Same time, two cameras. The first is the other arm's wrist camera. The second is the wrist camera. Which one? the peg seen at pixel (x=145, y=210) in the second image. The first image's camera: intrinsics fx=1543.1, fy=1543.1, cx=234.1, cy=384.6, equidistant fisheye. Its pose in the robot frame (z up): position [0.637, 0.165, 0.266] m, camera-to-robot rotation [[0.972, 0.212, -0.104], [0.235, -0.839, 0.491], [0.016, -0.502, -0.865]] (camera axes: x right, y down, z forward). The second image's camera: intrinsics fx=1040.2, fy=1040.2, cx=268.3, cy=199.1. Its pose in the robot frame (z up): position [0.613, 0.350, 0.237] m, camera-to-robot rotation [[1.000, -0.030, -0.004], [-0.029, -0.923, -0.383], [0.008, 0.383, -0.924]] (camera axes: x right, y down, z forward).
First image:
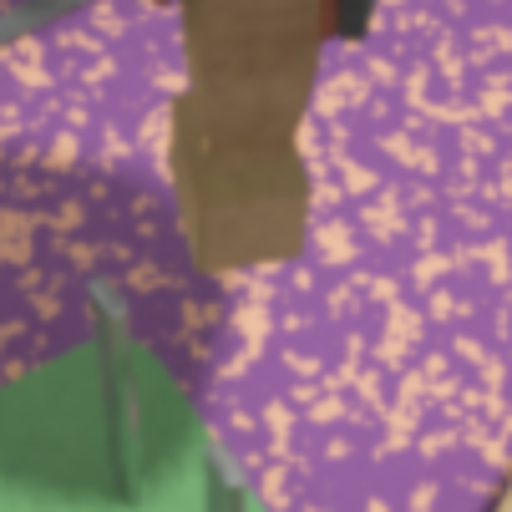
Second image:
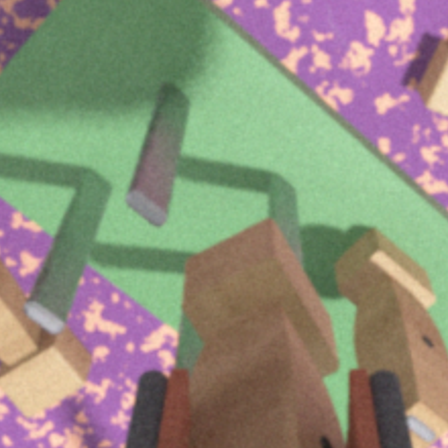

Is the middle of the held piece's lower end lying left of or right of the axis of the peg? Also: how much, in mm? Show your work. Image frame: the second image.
Leading end at [259, 290], peg at [145, 210]
Gap along the axis ≈ 27.9 mm
Pushed straight on, it lands at [259, 213]
Its miss has a component of 112.9 px right
Scale that way ≈ 6.02 px/mm
Offset = 112.9 / 6.02 = 18.8 mm
Final answer: Right, 18.8 mm

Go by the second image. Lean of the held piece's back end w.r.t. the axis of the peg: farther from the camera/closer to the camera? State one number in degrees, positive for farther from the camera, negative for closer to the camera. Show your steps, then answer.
If it were straight, the held piece would be seen about 28° from end-on
It's seen about 26° from end-on
Its back end leans 28 - 26 = 2° closer to the camera, so its leading end points farther from the camera
Final answer: -2

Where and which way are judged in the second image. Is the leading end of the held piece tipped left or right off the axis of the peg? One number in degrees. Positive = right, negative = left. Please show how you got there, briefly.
Leading end at [259, 290]
30 mm back along its center line: [265, 405]
If it were straight, that would be at [259, 411]
The difference has a component of 4.8 px right
At about 8.67 px/mm, that's 4.8 / 8.67 = 0.6 mm
Its back end leans asin(0.6 / 30) = 1° that way, so its leading end points left
Final answer: -1

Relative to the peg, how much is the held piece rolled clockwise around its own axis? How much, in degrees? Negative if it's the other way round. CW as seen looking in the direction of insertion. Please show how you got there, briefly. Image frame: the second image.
Across its leading end, its midline runs from [216, 312] to [303, 269]
Matched to the peg, that would run from [226, 323] to [292, 257]
So it's rolled about 19° clockwise
Final answer: 19
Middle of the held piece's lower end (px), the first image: [234, 209]
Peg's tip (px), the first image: [108, 292]
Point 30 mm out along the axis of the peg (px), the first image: [96, 165]
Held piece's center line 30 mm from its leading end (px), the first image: [246, 49]
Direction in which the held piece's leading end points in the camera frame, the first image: [-0.05, 0.52, 0.85]
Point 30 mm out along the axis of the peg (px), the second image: [124, 295]
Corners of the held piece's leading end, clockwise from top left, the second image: [183, 259], [271, 214], [333, 321], [247, 363]
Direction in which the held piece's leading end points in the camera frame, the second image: [-0.03, -0.36, 0.93]
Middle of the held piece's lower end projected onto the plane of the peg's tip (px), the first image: [231, 325]

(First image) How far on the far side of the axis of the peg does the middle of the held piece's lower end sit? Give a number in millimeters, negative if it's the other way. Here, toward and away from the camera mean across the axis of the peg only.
-6.4

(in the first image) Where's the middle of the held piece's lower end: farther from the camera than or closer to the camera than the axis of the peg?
Closer

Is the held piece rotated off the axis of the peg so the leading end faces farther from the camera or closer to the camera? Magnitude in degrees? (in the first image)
Closer, 1 degree

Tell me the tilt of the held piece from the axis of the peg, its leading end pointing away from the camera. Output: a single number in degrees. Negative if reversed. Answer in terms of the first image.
-1
